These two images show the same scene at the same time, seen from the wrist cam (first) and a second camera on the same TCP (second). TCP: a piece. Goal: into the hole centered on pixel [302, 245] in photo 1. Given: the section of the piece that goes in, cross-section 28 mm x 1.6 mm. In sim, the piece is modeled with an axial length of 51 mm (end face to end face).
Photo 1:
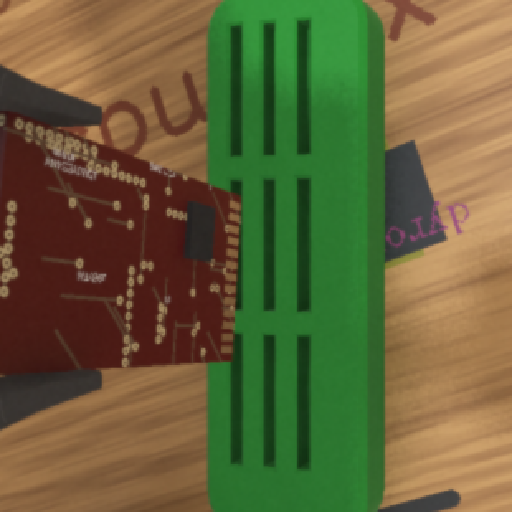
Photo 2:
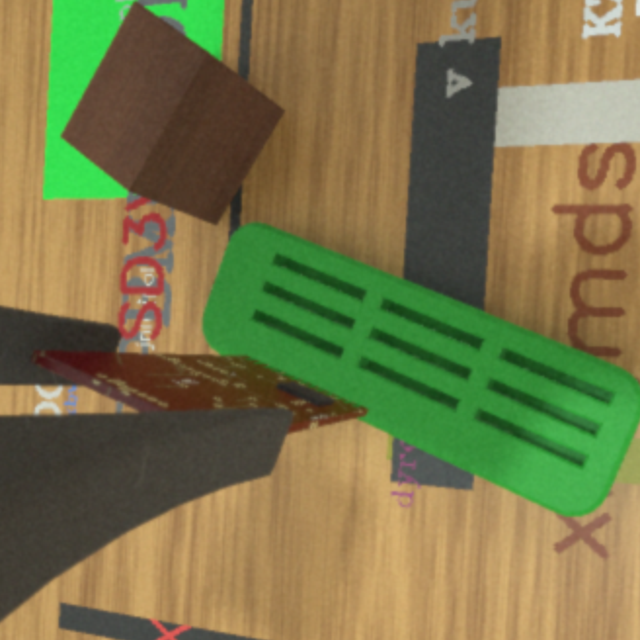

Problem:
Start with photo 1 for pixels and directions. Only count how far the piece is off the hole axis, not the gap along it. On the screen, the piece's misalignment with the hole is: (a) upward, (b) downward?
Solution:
(b) downward

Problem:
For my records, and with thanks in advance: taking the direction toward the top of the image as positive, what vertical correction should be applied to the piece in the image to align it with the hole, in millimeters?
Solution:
+5.8 mm

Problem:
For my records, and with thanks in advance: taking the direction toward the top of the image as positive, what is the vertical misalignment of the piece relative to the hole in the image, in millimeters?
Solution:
-5.8 mm

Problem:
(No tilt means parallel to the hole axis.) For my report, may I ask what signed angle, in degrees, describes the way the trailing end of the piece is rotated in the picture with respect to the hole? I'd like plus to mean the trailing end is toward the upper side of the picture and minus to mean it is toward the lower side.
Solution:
+7°

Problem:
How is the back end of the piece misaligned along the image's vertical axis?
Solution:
Tilted up

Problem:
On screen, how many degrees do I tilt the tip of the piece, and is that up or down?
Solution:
7°, up

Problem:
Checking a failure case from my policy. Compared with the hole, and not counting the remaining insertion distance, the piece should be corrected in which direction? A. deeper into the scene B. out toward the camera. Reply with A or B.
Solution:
A
